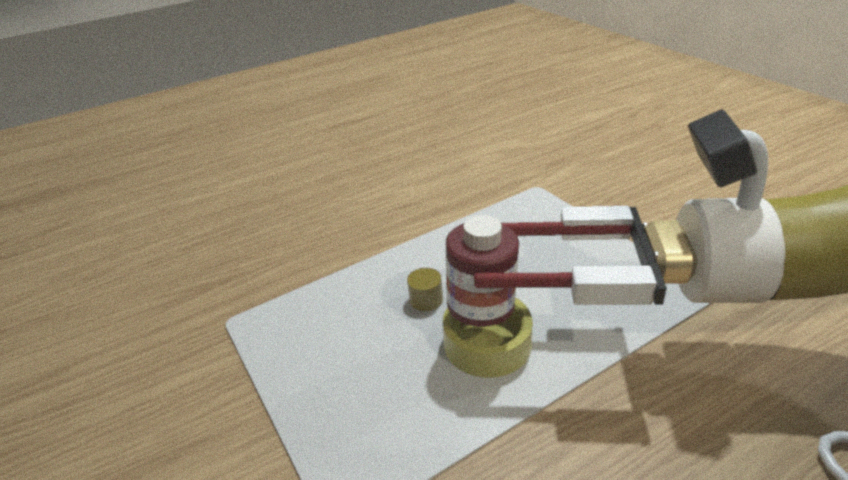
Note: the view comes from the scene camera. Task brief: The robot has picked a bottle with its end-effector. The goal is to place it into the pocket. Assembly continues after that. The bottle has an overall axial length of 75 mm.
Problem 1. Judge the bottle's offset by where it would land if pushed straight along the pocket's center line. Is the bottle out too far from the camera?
Yes
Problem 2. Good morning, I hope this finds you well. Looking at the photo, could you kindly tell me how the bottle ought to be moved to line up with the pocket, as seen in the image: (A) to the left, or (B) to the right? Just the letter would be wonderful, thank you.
B
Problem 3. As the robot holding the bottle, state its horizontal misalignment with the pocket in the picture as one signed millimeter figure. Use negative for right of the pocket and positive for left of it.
+5 mm
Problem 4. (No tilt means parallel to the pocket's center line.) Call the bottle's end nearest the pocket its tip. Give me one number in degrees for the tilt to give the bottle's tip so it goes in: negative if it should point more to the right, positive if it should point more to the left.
-2°
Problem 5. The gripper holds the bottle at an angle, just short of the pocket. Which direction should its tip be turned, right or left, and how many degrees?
Right, 2 degrees
